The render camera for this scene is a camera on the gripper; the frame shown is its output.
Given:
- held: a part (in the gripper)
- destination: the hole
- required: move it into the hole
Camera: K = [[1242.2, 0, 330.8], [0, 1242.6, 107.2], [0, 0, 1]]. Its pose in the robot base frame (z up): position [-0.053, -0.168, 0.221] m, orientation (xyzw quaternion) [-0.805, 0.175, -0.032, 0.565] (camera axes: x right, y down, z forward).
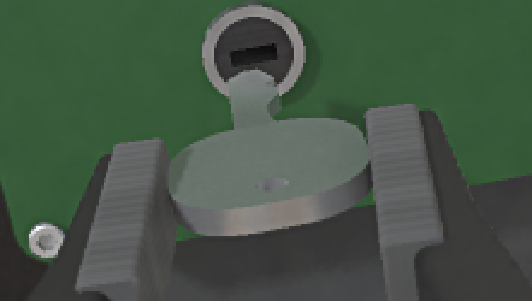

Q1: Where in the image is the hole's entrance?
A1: (253, 55)
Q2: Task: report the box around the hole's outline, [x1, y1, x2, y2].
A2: [229, 43, 278, 67]
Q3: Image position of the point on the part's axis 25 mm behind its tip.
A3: (262, 133)
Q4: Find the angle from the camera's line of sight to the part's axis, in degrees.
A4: 19
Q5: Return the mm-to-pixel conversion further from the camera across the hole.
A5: 5.5
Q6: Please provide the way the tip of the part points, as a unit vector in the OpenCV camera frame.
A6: [-0.12, -0.34, 0.93]
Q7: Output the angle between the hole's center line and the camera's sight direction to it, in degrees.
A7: 18
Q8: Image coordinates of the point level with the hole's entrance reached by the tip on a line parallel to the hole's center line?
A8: (247, 57)
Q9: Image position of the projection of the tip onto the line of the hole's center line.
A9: (258, 75)
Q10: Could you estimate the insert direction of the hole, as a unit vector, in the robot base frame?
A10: [0.20, 0.98, 0.00]
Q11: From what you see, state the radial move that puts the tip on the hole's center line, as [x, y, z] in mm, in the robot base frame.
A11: [1.1, -0.2, 0.2]
